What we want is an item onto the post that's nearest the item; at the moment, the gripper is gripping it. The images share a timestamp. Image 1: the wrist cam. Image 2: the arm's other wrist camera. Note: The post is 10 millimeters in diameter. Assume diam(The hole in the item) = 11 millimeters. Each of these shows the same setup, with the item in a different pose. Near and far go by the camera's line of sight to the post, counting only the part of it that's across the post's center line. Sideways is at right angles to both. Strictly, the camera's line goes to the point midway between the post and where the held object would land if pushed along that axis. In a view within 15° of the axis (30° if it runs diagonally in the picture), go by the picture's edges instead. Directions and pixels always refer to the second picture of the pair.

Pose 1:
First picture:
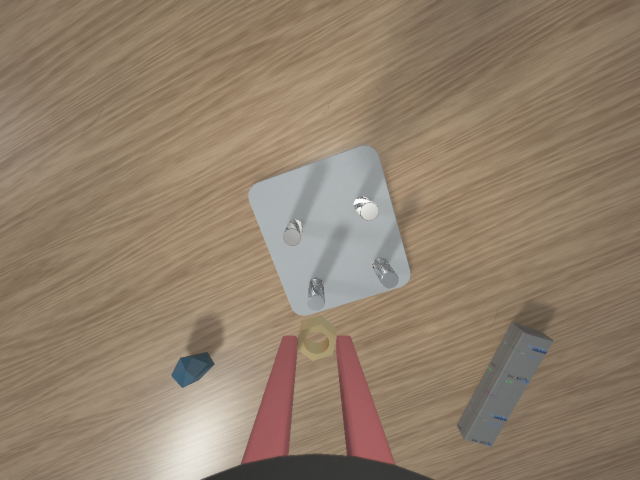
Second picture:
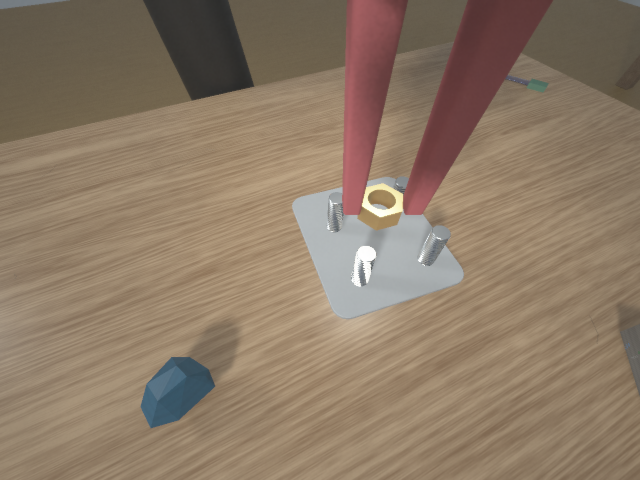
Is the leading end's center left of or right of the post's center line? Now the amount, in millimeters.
0.0 mm
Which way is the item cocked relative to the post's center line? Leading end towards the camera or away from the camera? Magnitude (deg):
0 deg
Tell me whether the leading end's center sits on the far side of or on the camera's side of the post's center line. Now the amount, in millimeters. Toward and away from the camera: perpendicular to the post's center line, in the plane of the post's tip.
0.0 mm

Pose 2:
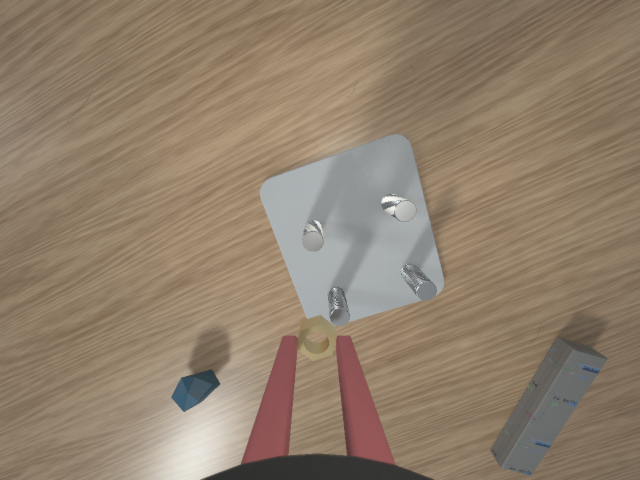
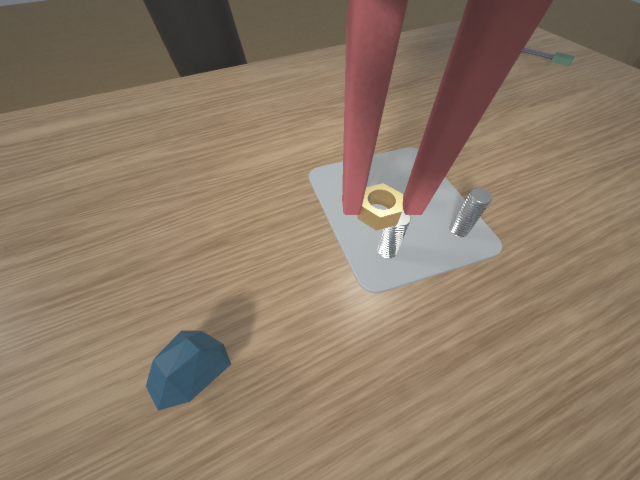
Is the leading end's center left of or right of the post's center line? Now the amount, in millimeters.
9.1 mm left
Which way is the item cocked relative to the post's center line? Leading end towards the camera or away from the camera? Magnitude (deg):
0 deg
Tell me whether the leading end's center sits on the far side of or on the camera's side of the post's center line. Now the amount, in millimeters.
7.8 mm to the camera's side

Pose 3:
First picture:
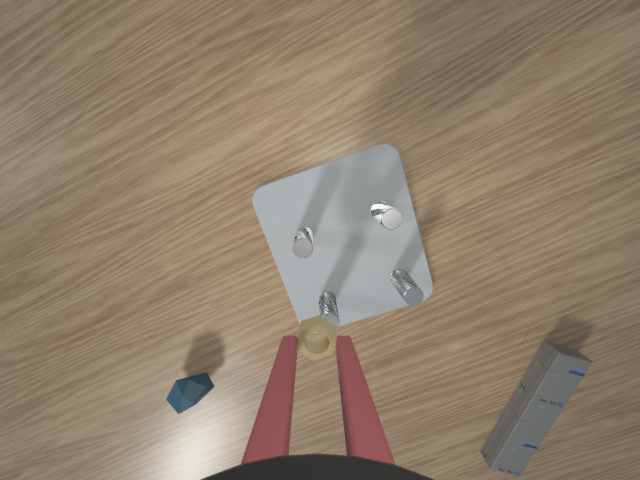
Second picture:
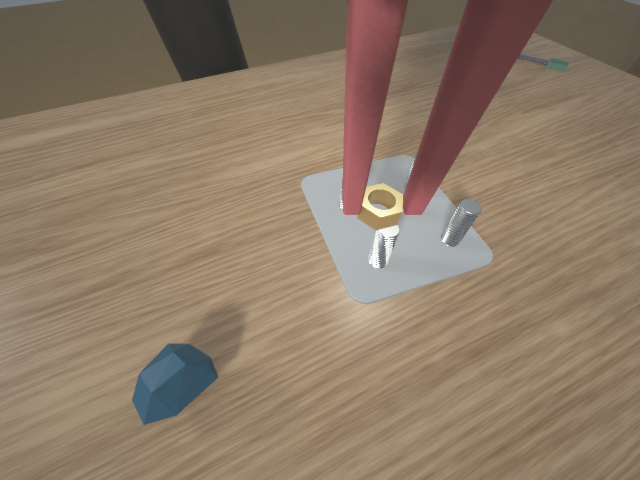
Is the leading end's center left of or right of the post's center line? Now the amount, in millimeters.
6.3 mm left
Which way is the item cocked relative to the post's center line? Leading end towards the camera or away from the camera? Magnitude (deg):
0 deg
